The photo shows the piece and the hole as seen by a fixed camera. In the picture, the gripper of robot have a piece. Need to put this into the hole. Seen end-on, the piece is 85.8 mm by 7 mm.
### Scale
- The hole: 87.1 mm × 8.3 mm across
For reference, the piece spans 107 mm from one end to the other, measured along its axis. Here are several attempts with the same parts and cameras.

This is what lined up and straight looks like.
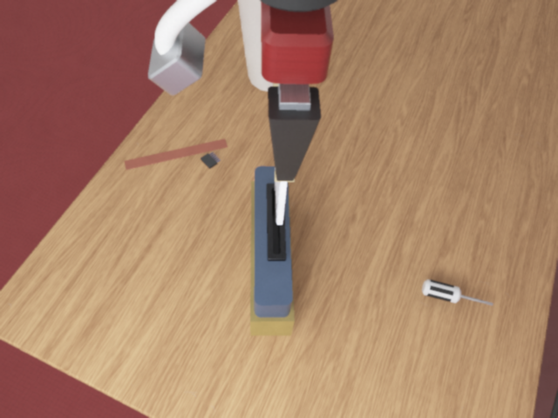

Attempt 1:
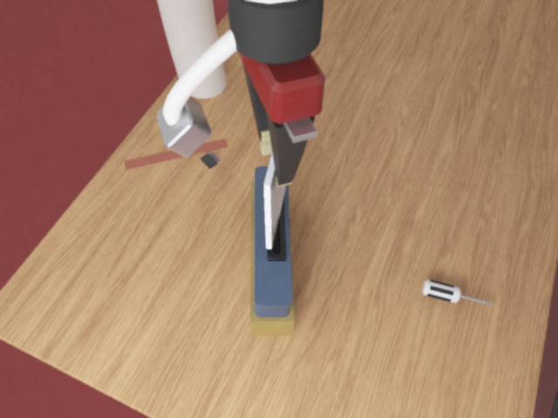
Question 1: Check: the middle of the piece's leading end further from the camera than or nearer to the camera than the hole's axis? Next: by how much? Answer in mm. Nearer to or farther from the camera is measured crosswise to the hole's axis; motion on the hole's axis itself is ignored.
further, 1 mm

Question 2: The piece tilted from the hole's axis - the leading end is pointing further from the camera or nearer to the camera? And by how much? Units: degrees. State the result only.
nearer, 5.0°

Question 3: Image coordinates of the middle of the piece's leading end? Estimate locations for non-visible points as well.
[276, 216]

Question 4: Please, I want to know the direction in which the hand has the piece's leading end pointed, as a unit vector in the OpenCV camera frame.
[0.00, 0.59, 0.80]

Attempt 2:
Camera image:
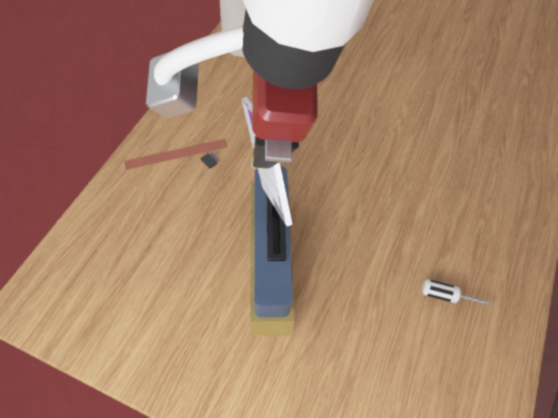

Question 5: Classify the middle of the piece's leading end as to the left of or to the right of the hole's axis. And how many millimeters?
left, 1 mm

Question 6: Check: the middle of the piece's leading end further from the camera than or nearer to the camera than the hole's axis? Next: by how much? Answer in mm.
nearer, 3 mm

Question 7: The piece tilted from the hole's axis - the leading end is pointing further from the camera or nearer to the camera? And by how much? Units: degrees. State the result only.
nearer, 23.8°

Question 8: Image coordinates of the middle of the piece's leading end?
[276, 204]

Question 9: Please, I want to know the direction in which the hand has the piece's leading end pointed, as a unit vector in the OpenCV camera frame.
[0.18, 0.81, 0.56]
